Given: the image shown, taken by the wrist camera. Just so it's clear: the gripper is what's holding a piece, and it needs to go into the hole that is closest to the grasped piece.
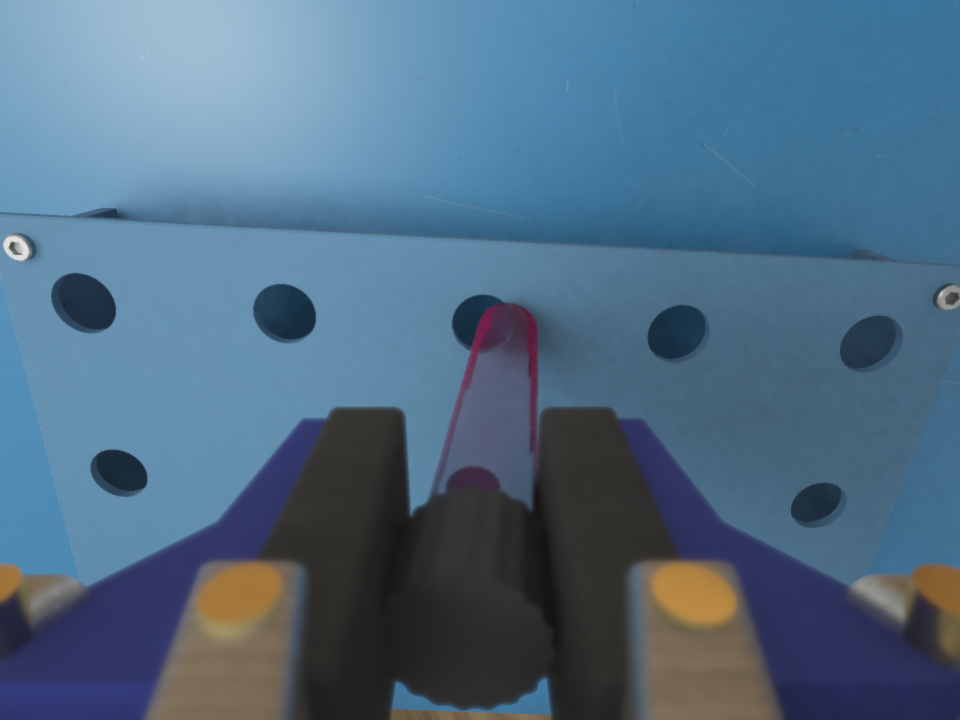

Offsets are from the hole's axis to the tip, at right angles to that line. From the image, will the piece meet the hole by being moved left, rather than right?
Yes

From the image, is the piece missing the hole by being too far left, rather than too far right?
No

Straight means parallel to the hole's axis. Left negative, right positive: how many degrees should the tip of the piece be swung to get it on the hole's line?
-5°

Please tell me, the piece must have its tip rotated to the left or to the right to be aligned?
To the left.

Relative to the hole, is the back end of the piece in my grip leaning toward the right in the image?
No

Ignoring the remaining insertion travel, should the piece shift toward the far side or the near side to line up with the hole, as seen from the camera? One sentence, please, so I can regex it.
It should shift toward the near side.
